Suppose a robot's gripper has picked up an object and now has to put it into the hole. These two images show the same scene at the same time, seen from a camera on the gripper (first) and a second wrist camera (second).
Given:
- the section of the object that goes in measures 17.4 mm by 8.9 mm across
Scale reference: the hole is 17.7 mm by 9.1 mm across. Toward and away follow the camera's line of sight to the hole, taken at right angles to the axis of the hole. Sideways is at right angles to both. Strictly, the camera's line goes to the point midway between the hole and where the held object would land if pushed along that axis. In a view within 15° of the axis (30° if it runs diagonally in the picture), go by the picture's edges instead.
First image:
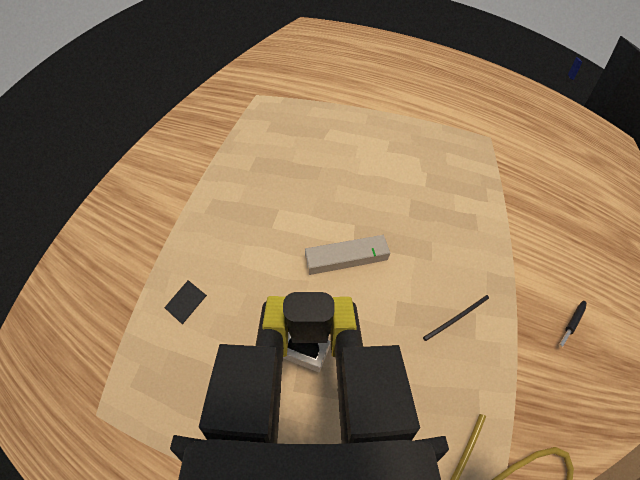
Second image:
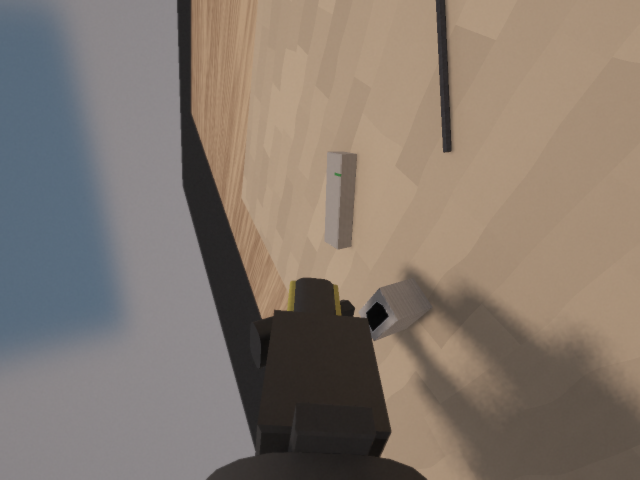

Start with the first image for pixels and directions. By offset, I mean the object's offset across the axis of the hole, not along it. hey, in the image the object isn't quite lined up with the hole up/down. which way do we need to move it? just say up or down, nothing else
down

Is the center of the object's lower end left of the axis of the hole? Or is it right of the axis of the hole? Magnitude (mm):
Right, 3.5 mm

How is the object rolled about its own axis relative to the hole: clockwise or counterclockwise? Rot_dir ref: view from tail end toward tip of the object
Counterclockwise

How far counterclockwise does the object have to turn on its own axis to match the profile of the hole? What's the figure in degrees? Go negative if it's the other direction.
-21.9

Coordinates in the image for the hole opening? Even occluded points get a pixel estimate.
(304, 345)

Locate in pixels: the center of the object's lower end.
(309, 334)

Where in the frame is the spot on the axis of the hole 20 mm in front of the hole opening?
(302, 337)

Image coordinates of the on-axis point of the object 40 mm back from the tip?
(308, 309)

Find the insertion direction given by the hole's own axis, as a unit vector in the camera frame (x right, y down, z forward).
[-0.01, 0.53, 0.85]

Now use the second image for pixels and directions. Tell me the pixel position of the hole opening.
(375, 315)

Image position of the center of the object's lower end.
(346, 315)

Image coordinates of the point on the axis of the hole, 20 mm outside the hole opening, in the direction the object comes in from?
(340, 327)

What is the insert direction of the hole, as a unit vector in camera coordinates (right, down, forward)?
[0.87, -0.16, 0.47]

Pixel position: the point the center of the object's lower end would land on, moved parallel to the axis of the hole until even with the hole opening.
(374, 306)

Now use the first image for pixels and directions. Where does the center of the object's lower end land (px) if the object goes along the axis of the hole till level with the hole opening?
(310, 341)

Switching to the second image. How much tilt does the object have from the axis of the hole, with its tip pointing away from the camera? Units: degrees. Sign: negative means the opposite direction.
0.5

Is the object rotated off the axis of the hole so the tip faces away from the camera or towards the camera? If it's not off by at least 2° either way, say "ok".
ok
